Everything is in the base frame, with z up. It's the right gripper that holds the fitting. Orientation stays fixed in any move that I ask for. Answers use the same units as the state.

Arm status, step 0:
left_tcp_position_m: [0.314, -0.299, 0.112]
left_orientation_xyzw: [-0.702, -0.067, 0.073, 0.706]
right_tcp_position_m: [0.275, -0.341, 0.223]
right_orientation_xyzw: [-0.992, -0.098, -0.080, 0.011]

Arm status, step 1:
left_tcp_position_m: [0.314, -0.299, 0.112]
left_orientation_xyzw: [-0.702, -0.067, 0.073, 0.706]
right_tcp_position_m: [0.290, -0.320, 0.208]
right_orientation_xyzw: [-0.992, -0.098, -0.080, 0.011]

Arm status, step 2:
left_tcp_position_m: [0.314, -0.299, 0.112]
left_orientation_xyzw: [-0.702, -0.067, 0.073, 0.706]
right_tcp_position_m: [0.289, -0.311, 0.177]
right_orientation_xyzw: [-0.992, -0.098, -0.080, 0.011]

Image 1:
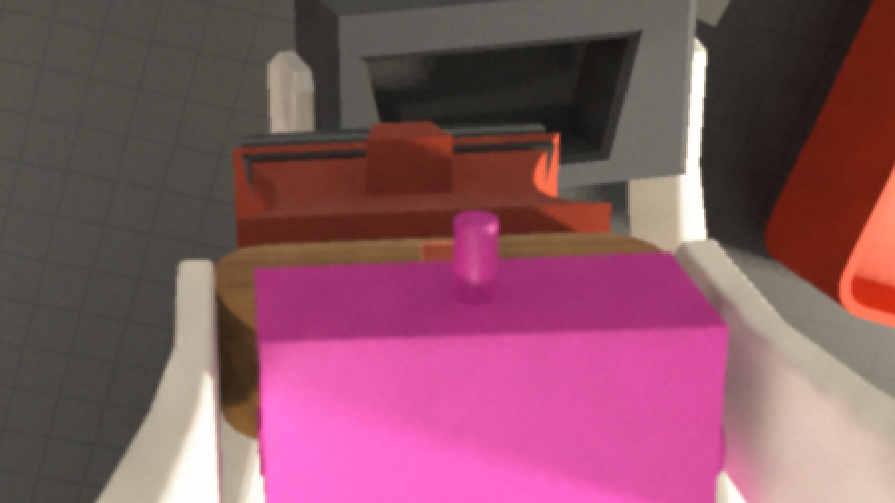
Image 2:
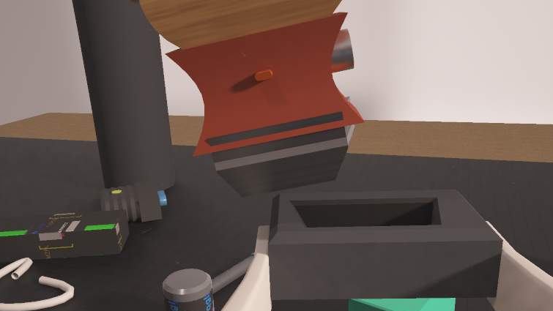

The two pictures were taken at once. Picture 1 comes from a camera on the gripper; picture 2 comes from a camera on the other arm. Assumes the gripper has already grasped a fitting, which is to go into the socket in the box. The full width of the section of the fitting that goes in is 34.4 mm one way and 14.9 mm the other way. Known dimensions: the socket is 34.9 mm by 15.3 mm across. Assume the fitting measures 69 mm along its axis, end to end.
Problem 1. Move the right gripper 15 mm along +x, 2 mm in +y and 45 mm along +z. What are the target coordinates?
[0.304, -0.309, 0.222]
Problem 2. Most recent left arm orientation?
[-0.702, -0.067, 0.073, 0.706]
